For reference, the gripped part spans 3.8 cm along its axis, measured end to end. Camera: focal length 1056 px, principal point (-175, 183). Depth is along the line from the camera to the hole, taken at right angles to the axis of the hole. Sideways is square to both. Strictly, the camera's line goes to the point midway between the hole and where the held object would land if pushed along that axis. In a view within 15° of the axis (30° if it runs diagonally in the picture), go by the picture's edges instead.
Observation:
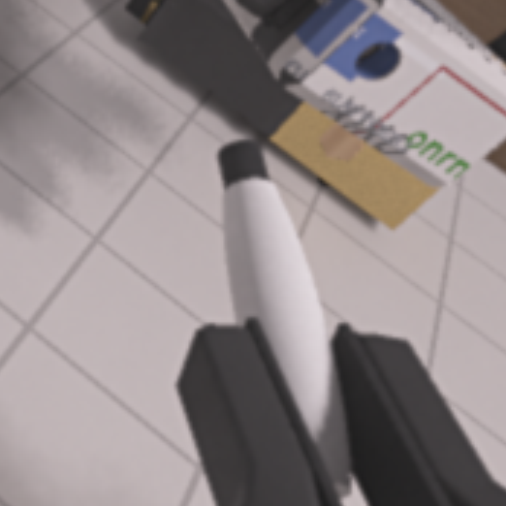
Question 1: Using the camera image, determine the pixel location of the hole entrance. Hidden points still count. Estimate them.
(378, 62)
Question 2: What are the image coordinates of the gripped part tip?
(238, 151)
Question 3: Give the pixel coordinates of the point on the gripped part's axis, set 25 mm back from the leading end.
(288, 360)
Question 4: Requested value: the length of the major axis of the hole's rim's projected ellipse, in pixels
50 px
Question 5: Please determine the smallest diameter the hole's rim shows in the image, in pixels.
36 px
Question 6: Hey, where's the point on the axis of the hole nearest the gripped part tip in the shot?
(406, 95)
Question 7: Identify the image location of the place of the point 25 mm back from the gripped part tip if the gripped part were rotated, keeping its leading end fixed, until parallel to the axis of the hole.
(322, 303)
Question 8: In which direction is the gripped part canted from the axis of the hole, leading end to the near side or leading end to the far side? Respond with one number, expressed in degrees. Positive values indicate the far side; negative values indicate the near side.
-15
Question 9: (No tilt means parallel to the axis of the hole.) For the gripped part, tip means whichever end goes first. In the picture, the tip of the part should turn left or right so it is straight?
left
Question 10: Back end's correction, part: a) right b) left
a
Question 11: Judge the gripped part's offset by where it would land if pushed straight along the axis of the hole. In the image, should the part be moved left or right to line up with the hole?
Right
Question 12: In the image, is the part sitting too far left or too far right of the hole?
Left
